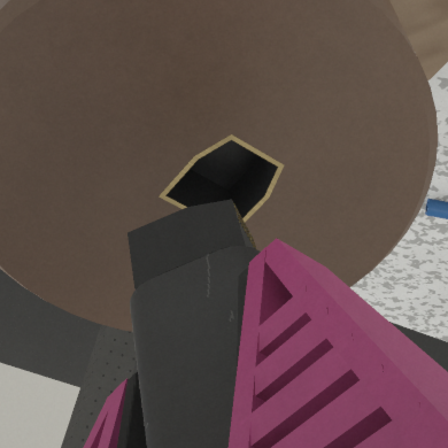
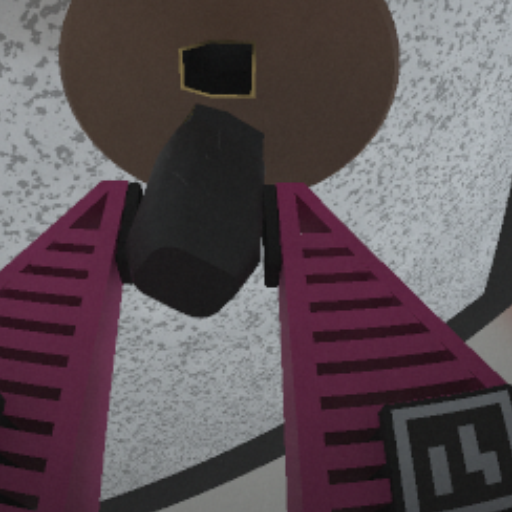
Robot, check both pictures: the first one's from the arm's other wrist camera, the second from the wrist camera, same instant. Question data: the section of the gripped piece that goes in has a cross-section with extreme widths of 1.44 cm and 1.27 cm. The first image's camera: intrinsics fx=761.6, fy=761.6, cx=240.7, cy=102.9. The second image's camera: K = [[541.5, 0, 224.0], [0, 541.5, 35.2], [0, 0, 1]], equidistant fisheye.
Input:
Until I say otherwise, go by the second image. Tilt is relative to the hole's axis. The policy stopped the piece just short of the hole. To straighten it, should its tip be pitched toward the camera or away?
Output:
Its tip should be pitched toward the camera.
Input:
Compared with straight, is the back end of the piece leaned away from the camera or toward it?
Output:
Toward the camera
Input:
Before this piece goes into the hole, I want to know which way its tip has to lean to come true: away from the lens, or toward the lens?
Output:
Toward the lens
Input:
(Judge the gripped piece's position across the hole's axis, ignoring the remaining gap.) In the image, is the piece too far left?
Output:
No
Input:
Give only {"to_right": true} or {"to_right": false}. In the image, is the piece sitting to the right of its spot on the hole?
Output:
{"to_right": true}
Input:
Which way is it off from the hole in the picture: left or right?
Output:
Right
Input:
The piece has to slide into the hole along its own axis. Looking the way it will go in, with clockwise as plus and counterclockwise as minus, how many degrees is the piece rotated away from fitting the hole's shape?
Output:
+32°
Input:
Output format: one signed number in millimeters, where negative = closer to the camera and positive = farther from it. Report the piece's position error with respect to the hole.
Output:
6.0
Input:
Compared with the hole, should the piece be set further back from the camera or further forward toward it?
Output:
Further forward
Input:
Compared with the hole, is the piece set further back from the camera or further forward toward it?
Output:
Further back
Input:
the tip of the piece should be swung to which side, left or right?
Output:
left
